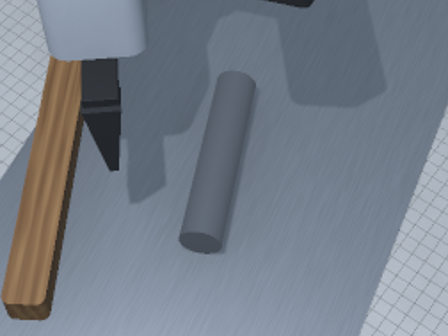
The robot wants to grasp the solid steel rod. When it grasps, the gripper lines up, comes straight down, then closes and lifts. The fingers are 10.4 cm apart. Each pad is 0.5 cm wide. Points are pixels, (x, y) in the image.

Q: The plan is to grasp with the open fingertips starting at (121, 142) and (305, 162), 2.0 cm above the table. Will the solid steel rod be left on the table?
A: Yes
